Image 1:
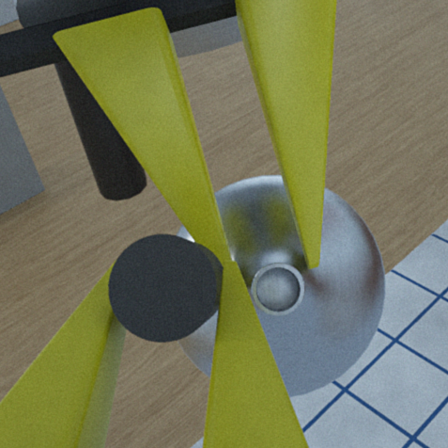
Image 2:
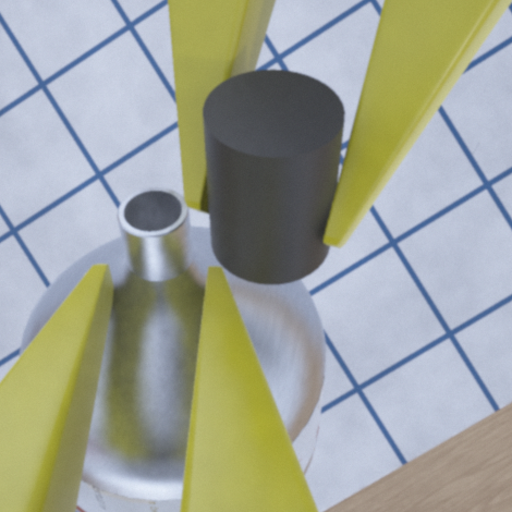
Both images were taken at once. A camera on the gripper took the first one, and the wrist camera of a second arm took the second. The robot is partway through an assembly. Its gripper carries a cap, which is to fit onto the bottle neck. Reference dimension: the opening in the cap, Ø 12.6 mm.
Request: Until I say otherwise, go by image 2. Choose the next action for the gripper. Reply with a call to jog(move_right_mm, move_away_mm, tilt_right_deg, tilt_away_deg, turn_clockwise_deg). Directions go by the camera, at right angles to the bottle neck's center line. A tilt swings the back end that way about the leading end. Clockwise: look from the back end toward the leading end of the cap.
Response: jog(-17.2, 8.5, -1, 0, 0)
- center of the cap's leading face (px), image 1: (182, 284)
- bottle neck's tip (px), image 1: (278, 289)
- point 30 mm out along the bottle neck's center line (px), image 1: (282, 294)
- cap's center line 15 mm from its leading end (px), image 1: (170, 286)
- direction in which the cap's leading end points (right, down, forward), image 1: [-0.02, 0.05, 1.00]
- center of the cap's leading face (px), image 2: (270, 239)
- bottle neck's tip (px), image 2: (152, 210)
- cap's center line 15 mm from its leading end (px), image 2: (272, 162)
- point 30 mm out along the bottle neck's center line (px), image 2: (125, 37)
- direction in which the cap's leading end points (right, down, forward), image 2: [-0.03, 0.68, 0.74]
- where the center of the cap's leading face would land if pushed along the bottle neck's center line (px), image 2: (270, 242)
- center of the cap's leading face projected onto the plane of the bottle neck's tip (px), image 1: (182, 284)
